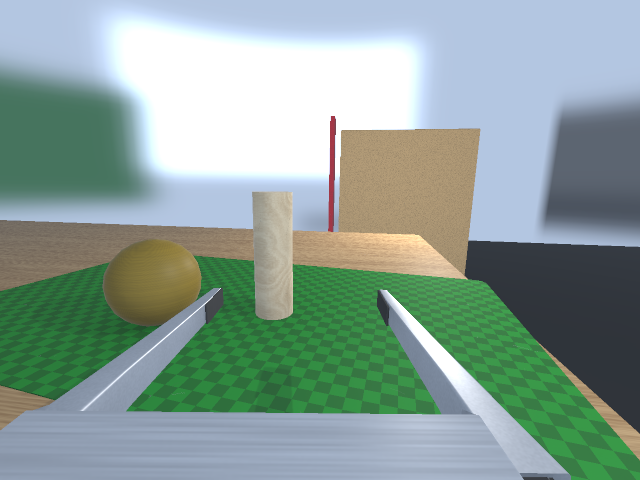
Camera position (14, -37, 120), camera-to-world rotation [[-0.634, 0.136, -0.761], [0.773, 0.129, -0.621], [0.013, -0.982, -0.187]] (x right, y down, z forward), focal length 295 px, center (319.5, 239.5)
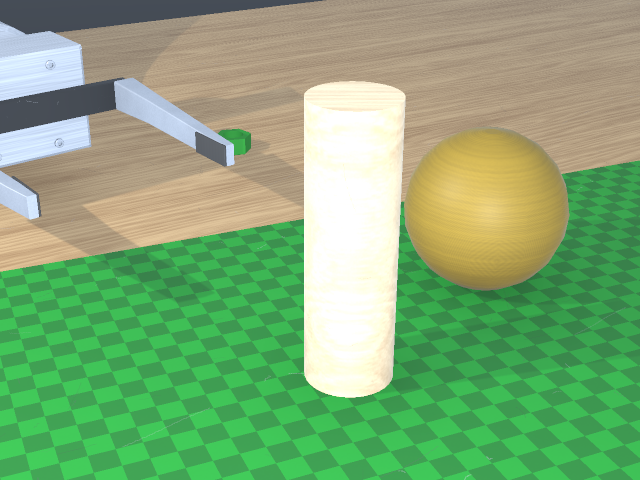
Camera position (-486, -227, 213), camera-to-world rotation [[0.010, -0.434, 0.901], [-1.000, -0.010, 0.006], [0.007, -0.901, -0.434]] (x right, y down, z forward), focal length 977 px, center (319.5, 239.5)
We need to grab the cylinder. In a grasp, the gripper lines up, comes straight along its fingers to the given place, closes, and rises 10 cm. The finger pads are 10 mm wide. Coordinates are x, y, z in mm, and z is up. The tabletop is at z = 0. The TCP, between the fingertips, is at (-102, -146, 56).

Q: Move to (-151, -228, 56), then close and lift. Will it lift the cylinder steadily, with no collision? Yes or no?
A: No

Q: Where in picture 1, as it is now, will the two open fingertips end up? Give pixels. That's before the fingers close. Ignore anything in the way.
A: (218, 257) and (320, 258)
